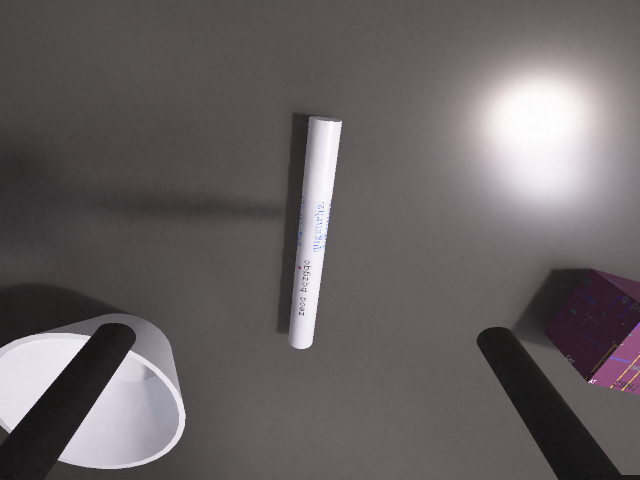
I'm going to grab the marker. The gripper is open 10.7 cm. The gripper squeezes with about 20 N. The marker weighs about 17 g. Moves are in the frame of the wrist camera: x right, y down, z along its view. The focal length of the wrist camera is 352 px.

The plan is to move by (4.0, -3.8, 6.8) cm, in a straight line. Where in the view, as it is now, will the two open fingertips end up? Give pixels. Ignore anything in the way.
(285, 223) and (494, 227)

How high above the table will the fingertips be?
2.5 cm

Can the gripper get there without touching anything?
Yes.

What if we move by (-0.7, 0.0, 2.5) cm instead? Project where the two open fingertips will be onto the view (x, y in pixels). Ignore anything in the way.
(153, 316) and (430, 319)

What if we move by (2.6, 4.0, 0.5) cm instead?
(224, 453) and (546, 453)

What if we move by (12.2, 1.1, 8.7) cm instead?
(435, 312) and (622, 314)

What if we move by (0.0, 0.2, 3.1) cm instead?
(177, 318) and (442, 321)

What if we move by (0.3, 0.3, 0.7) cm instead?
(157, 335) and (476, 338)
